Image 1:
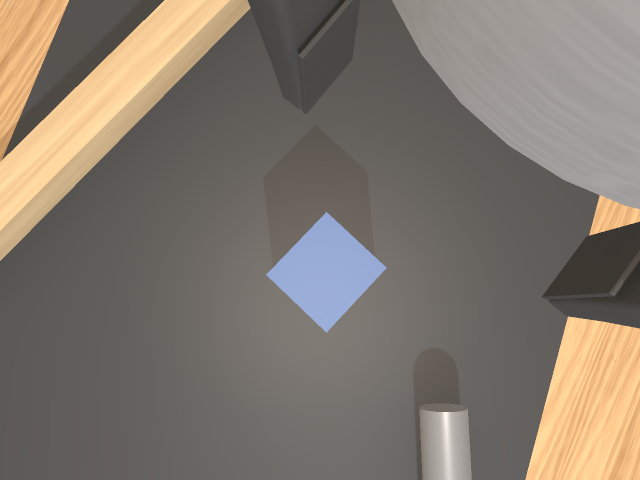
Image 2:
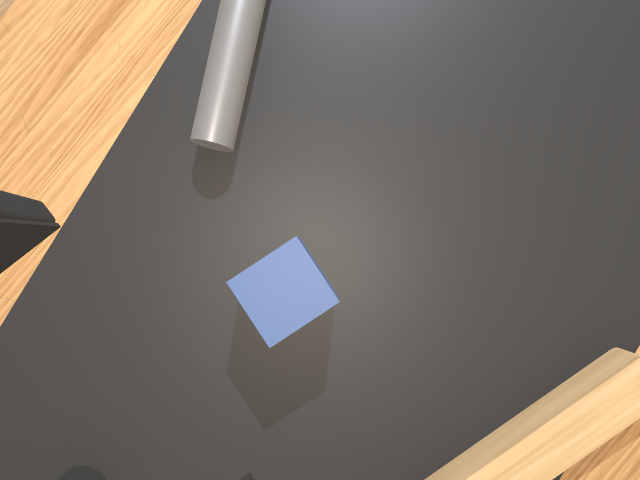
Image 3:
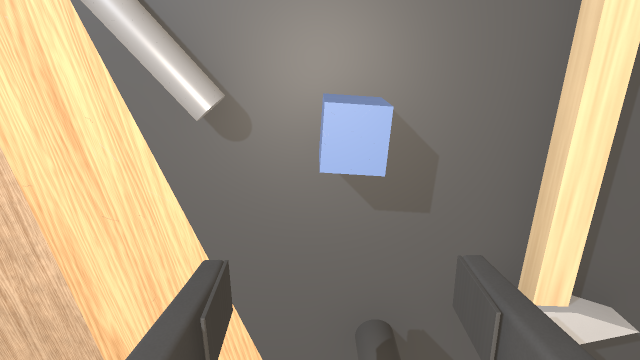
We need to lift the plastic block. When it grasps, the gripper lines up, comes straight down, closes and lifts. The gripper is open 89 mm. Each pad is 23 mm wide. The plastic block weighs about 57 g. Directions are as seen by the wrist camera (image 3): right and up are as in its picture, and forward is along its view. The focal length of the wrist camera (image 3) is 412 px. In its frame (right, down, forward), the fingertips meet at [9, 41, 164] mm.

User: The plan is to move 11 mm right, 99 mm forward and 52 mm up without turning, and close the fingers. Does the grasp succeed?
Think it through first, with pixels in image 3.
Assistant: Open fingertips: [281, 164] and [420, 162]
Their height above the table: 13 mm
Way in: clear.
The fingers overlap it by 30 mm from their tips.
Width at the pads: 37 mm
Once gripped, the pads press on it head-on.
Weight: about 57 g
Center of mass: [352, 132], 18 mm horizontally from the middle of where it's gripped
The pads can hold that.
Answer: Yes
